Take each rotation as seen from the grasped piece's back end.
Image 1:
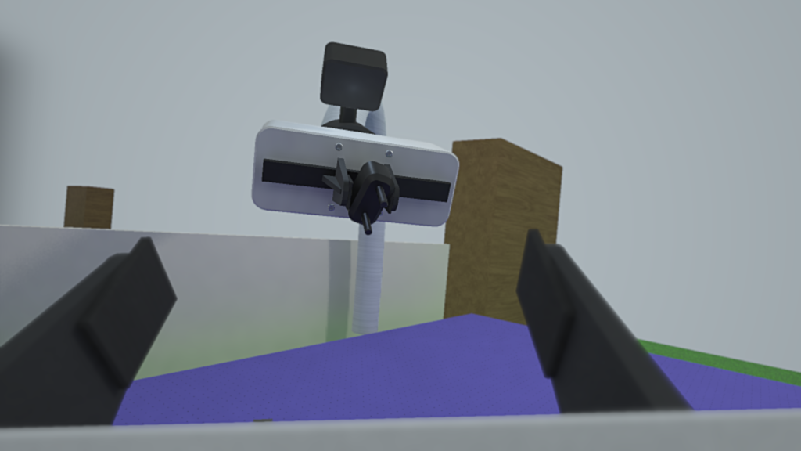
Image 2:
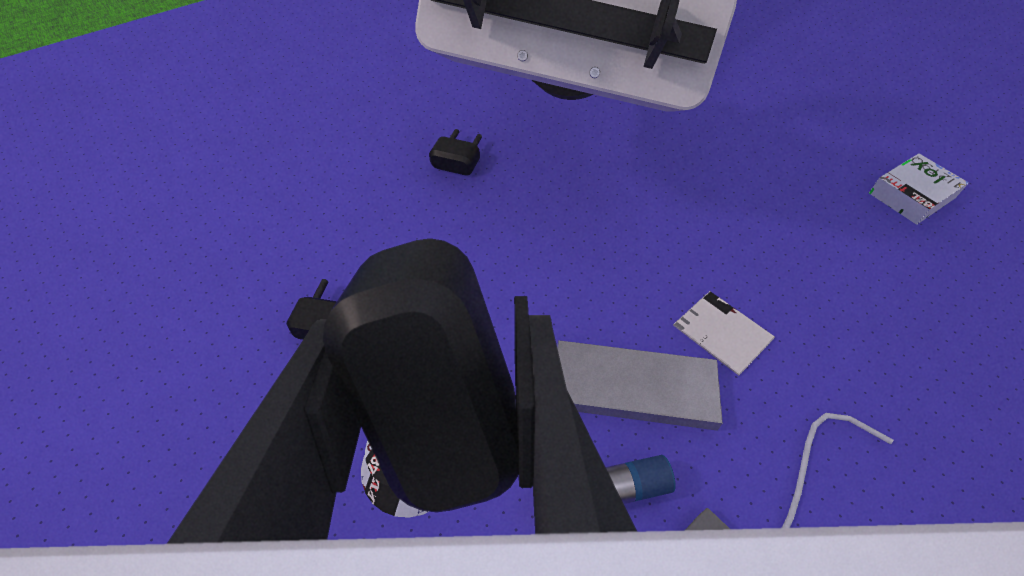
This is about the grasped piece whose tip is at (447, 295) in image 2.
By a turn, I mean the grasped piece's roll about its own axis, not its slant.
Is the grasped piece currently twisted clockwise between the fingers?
no
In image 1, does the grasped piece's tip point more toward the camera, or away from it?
toward
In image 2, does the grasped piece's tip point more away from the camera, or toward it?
away
